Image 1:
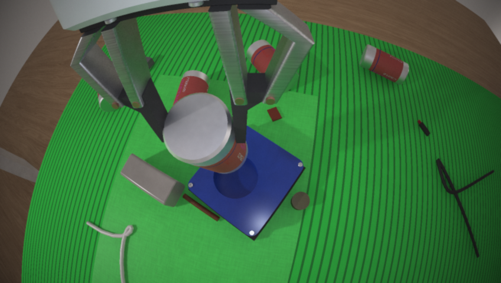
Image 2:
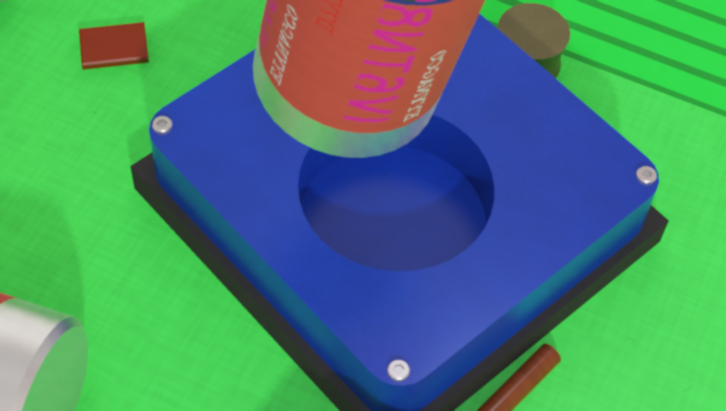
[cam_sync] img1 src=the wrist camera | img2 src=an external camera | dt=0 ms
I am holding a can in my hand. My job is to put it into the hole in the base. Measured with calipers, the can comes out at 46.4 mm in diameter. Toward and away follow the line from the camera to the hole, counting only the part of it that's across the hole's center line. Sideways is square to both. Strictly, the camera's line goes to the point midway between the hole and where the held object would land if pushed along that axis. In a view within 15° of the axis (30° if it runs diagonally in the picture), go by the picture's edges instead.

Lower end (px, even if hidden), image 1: (225, 151)
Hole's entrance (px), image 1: (235, 176)
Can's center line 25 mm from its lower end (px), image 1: (219, 146)
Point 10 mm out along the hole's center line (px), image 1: (234, 174)
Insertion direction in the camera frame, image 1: [0.04, 0.38, 0.92]
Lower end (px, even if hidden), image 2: (345, 79)
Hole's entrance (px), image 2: (396, 186)
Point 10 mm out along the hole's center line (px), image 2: (398, 165)
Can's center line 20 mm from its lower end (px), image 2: (360, 33)
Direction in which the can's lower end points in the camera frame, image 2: [-0.19, 0.46, 0.87]
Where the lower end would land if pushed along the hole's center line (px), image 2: (340, 188)
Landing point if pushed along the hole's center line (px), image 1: (232, 164)

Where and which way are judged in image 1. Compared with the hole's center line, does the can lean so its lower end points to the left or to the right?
Right

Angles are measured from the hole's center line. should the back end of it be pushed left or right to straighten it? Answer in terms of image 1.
right

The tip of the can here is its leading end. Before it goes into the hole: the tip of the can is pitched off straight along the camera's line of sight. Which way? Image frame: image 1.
Away from the lens

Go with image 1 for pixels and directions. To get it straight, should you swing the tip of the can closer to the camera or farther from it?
closer

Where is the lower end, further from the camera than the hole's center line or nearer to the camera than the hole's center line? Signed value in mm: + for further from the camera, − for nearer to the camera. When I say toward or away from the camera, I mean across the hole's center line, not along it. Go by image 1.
+15.4

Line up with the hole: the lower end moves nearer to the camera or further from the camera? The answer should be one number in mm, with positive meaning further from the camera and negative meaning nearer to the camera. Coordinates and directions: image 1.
-15.4
